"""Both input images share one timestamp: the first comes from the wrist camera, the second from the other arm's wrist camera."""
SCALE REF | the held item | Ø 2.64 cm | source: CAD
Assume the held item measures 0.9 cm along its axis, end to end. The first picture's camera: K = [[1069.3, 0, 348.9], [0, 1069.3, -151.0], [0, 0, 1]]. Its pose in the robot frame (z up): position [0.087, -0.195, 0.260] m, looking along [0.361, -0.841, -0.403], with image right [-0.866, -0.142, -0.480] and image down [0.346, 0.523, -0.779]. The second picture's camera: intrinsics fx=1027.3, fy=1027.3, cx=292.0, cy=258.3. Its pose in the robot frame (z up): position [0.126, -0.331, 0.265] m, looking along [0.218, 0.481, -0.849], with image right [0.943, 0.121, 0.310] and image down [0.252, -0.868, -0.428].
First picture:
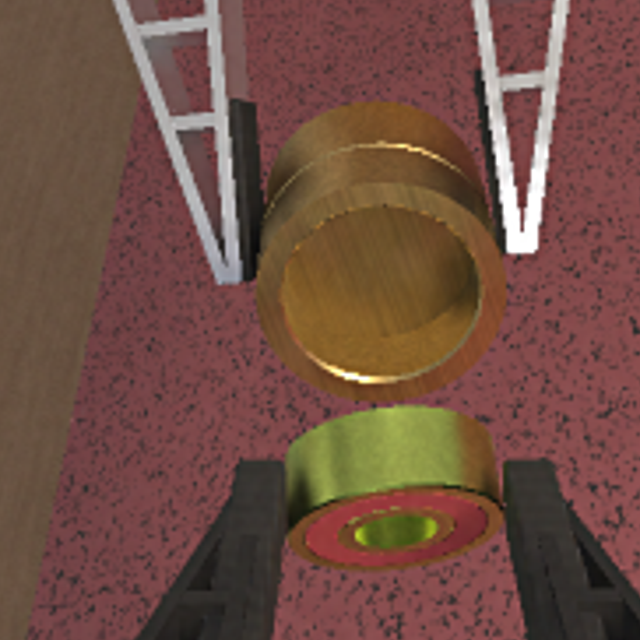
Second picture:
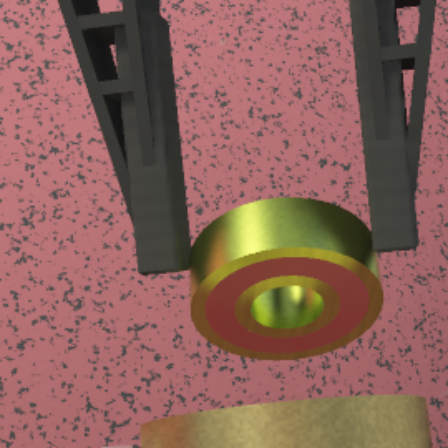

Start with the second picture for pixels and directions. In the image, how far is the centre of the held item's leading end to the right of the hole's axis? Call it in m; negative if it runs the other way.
+0.002
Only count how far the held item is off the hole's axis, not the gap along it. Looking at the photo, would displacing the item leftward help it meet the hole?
Yes
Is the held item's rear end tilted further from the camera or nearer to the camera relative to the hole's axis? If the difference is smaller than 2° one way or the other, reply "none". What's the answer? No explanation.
further
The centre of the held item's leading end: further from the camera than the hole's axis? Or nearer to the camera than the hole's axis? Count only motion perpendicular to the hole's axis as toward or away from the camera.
further
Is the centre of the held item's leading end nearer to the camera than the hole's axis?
no
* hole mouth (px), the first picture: [381, 295]
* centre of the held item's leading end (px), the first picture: [388, 454]
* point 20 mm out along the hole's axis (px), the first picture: [389, 403]
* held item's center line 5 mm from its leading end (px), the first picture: [393, 497]
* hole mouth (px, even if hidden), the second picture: [283, 413]
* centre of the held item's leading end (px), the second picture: [287, 308]
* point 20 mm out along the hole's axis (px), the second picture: [269, 254]
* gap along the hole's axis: 0.015 m
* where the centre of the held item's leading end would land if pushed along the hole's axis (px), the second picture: [298, 419]
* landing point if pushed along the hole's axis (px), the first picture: [382, 369]
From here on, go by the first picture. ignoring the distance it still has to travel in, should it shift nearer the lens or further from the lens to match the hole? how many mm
nearer the lens, 12 mm
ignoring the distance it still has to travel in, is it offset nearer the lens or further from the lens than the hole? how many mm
further from the lens, 12 mm
